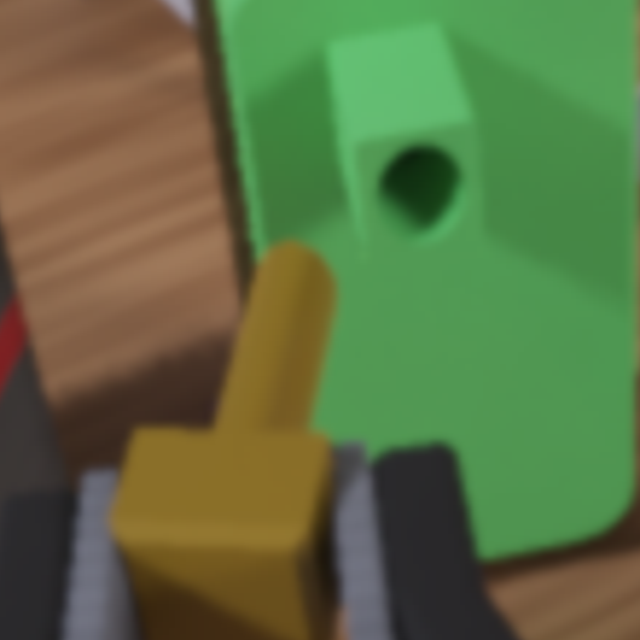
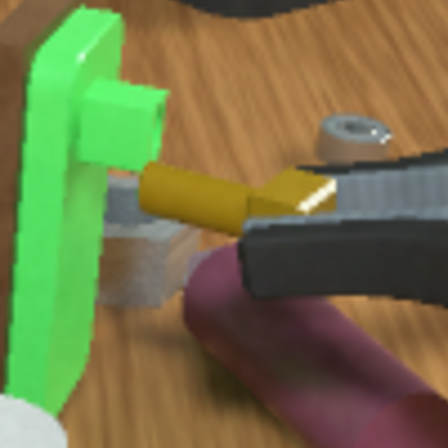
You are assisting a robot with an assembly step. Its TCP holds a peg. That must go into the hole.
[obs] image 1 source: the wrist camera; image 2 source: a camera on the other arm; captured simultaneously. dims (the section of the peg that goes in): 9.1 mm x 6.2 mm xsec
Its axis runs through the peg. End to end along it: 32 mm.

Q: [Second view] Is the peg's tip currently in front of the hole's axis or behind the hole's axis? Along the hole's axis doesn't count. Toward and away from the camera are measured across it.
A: In front
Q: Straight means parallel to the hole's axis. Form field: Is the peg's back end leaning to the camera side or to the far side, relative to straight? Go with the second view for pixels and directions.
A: The back end leans 17.1° to the camera side.
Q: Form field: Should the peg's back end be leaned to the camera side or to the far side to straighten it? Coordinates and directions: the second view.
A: The back end should be leaned 17.1° to the far side.
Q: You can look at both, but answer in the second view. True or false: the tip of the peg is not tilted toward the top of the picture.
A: False
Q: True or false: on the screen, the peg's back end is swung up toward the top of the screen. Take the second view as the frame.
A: False
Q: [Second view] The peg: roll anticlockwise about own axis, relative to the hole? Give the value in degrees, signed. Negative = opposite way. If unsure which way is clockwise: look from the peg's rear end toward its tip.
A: +1.3
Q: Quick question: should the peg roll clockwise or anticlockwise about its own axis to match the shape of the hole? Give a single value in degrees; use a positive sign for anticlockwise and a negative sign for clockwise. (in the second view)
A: -1.3
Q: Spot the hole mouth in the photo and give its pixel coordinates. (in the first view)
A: (420, 194)
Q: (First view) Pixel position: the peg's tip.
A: (298, 285)
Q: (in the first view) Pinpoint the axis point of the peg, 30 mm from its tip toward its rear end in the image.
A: (224, 581)
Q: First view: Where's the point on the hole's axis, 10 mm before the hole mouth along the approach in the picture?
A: (447, 284)
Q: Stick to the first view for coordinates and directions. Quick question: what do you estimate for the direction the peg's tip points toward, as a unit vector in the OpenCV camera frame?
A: [0.19, -0.47, 0.86]
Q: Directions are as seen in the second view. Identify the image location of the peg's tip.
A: (145, 186)
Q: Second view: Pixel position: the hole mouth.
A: (157, 132)
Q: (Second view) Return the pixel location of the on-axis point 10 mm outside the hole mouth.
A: (214, 143)
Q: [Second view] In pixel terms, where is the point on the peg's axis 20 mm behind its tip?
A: (251, 214)
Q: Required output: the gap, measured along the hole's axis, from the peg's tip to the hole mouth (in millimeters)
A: 1 mm
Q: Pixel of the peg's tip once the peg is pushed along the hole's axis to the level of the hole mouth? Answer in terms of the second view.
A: (138, 185)
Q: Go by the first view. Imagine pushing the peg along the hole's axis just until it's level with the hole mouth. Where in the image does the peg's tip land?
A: (296, 274)
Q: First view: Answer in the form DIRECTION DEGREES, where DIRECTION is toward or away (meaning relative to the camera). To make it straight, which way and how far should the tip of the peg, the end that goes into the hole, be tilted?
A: toward 6.1
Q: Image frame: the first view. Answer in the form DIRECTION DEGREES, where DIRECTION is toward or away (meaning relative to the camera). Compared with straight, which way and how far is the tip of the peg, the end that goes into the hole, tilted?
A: away 6.1
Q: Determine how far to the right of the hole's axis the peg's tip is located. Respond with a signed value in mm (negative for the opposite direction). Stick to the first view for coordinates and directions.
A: -10
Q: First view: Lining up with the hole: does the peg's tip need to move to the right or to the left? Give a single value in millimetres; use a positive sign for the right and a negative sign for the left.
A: +10
